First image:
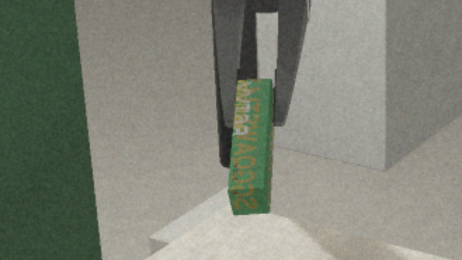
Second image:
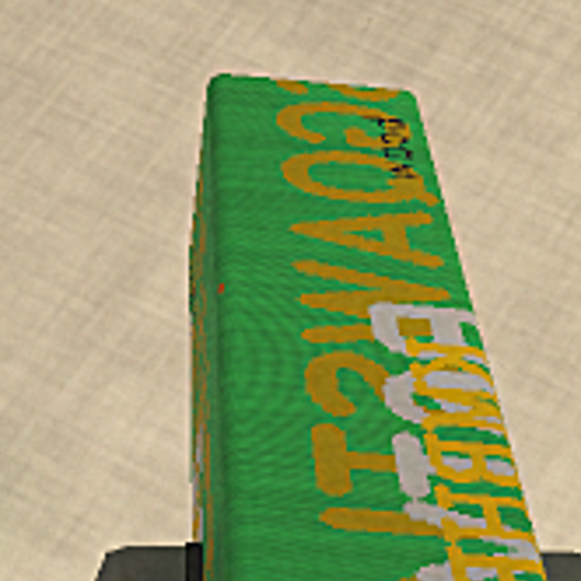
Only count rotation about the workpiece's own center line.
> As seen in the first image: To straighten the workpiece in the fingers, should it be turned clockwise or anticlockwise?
clockwise
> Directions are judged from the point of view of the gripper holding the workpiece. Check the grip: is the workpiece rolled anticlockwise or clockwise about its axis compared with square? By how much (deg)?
clockwise, 4.6°
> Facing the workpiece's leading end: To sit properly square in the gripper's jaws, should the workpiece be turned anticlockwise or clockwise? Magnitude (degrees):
clockwise, 4.6°
